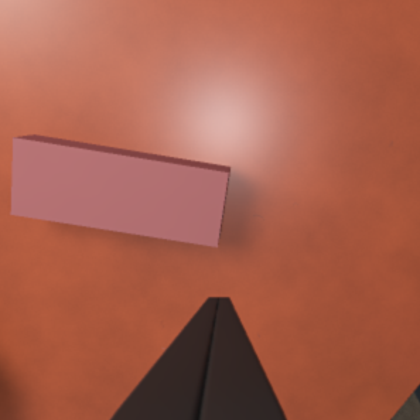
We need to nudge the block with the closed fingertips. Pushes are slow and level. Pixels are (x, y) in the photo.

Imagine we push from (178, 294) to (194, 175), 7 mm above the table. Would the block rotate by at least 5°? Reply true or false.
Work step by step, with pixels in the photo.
In the photo, it goes mostly up.
The center of mass is at (124, 189).
The push's line passes right of the center of mass.
Pushing up, right of the center of mass, turns it counterclockwise.
Answer: true
